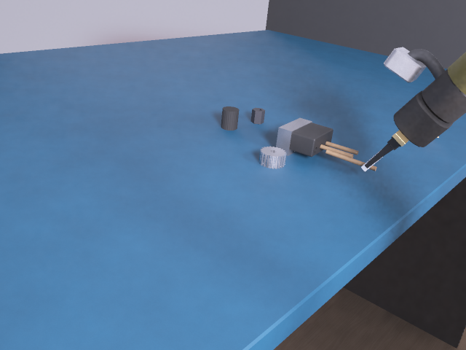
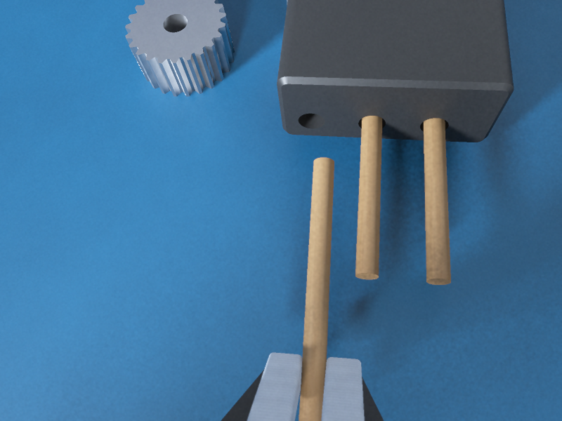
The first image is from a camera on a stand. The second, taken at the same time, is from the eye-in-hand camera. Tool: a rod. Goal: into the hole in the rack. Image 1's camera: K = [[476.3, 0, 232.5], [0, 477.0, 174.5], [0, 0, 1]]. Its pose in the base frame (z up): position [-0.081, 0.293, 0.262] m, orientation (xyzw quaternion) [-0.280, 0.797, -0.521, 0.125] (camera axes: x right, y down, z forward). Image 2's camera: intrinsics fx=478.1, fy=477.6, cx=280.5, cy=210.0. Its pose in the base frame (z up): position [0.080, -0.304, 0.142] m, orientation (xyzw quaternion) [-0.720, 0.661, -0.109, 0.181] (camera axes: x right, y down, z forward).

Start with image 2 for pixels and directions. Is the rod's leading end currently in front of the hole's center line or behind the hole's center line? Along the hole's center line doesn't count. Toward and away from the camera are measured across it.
In front
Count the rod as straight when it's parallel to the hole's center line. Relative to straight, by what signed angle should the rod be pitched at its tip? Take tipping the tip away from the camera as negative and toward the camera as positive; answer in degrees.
-2°
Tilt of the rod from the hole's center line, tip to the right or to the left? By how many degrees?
1° left
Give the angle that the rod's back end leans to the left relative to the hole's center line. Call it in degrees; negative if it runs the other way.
-1
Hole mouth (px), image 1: [315, 149]
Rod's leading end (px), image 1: [326, 151]
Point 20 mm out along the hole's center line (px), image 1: [328, 154]
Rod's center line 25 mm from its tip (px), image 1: [343, 157]
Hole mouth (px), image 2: [311, 121]
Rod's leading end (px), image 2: [324, 162]
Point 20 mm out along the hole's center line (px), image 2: [306, 178]
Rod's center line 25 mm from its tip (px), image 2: [320, 243]
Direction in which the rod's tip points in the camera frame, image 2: [0.08, -0.93, 0.36]
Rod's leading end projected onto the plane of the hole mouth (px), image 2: [327, 120]
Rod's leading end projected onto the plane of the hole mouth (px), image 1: [317, 148]
